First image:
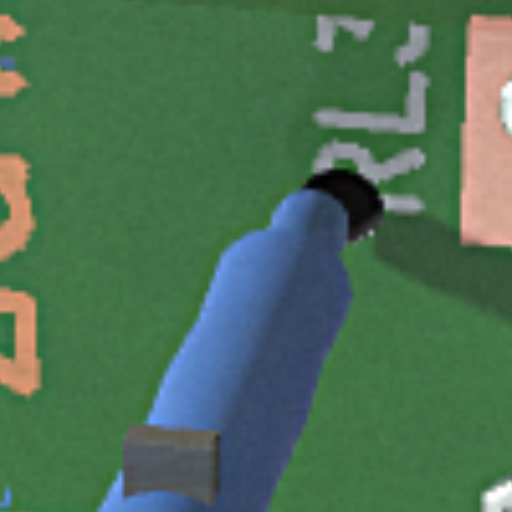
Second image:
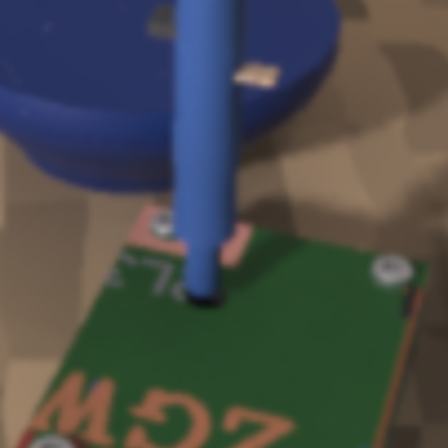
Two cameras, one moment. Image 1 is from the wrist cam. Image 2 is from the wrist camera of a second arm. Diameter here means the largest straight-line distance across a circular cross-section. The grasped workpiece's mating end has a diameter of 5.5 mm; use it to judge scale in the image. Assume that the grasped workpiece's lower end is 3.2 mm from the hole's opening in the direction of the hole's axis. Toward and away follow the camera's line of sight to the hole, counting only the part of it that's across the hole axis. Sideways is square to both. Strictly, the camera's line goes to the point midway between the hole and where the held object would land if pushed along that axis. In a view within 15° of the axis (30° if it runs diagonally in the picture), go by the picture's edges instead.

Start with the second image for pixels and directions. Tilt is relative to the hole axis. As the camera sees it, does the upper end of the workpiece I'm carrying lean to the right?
No
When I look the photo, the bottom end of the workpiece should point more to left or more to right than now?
left
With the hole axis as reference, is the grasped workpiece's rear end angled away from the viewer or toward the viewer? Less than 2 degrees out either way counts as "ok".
ok
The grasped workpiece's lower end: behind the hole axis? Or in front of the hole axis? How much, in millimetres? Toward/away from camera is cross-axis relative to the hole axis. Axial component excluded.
1.4 mm in front
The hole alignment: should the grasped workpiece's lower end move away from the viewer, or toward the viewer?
Away
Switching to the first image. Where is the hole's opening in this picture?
(340, 206)
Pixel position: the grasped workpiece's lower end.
(312, 222)
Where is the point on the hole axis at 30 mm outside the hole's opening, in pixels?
(263, 429)
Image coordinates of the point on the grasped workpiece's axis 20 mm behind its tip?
(254, 357)
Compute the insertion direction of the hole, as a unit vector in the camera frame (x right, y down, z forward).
[-0.02, -0.44, 0.90]
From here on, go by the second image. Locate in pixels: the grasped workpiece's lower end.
(203, 285)
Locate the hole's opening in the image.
(206, 296)
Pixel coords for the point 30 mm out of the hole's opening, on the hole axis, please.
(220, 126)
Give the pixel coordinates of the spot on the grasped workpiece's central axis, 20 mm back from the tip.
(206, 173)
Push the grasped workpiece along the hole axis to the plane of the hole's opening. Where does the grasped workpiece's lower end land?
(201, 302)
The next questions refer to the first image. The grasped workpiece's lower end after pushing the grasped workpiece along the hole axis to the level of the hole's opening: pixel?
(320, 201)
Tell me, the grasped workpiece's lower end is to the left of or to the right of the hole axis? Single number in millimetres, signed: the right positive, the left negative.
-1.6
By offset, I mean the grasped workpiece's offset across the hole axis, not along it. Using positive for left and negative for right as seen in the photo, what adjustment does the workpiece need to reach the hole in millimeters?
-1.6 mm
